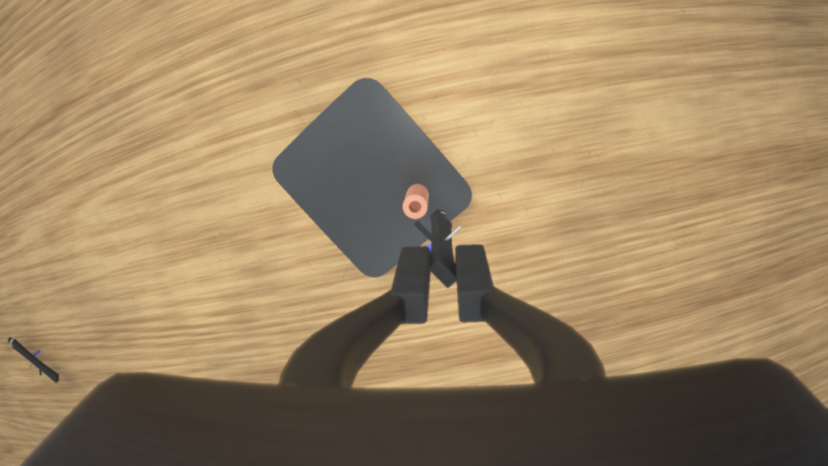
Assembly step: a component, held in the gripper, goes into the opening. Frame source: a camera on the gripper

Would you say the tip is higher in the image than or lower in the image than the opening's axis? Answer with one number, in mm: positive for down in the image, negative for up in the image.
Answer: -0.3
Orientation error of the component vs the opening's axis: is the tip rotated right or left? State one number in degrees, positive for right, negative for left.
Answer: -1
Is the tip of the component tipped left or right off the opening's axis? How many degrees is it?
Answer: 1° left
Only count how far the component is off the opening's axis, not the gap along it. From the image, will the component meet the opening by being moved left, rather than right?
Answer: Yes
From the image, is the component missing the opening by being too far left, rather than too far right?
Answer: No
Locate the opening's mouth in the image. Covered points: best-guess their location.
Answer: (415, 206)
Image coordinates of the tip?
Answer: (440, 215)
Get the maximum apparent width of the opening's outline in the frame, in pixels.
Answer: 12
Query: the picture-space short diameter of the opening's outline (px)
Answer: 12
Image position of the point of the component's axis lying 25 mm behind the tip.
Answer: (441, 234)
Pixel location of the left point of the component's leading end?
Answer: (434, 215)
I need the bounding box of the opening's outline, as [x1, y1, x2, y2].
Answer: [408, 200, 421, 212]
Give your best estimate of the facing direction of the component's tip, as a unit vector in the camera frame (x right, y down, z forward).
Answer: [0.05, -0.31, 0.95]
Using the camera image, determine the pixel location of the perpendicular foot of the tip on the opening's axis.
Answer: (413, 215)
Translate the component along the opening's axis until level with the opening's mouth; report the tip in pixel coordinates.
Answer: (440, 206)
